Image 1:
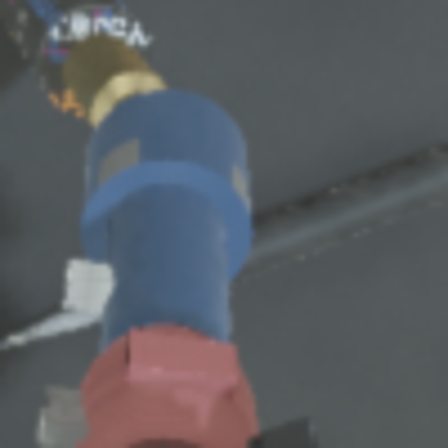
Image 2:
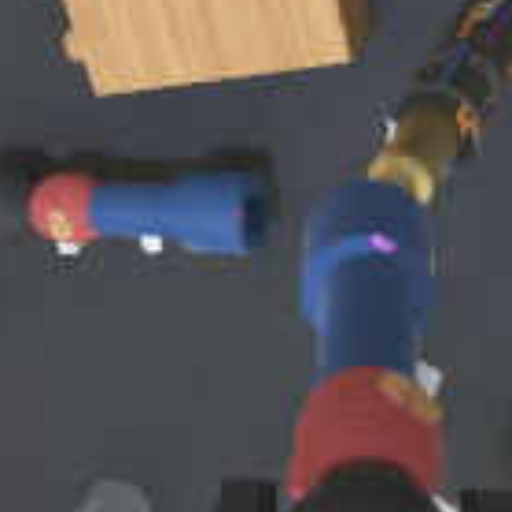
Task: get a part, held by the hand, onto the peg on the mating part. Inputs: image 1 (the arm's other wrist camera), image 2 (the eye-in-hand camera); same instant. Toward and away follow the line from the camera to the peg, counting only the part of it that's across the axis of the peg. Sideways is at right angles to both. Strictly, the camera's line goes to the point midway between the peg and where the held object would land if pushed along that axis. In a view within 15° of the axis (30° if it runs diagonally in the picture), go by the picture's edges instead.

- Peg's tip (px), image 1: [136, 117]
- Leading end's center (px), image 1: [166, 158]
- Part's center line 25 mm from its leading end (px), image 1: [166, 274]
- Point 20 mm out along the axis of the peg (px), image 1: [178, 174]
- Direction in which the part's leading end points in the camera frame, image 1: [0.11, -0.54, 0.84]
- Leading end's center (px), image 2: [368, 234]
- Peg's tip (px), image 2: [395, 189]
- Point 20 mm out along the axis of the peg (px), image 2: [358, 250]
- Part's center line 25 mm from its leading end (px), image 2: [367, 326]
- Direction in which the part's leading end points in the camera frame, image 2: [0.11, -0.54, 0.84]
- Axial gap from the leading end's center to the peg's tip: 15 mm
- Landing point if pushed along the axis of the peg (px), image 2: [395, 189]
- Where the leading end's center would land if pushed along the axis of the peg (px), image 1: [136, 117]
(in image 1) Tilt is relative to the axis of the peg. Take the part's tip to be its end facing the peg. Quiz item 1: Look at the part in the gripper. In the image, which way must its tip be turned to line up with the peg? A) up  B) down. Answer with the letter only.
B
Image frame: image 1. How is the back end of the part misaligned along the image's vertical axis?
Tilted down
